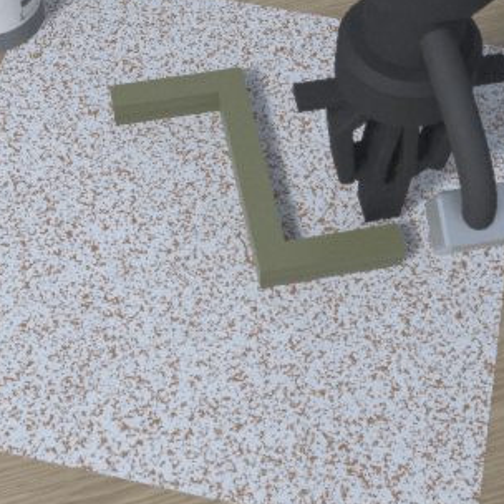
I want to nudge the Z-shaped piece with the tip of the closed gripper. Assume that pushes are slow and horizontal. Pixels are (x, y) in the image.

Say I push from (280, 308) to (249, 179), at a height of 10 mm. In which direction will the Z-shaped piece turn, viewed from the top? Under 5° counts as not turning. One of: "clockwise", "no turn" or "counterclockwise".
no turn
